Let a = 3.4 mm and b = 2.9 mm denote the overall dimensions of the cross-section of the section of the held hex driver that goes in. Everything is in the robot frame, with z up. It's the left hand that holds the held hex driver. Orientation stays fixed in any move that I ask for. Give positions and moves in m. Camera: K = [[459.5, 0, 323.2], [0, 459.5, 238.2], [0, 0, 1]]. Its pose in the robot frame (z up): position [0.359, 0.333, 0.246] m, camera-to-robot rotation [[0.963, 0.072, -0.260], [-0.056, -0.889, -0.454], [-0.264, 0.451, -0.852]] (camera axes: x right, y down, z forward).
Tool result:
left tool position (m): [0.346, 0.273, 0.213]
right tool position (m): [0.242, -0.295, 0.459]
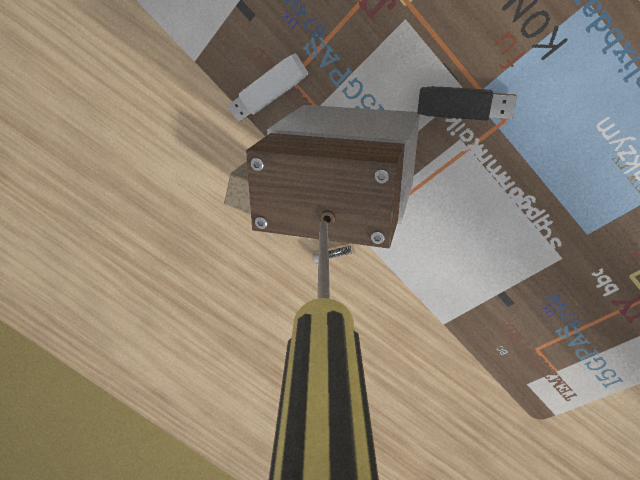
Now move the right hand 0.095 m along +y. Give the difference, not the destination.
[0.000, 0.095, 0.000]
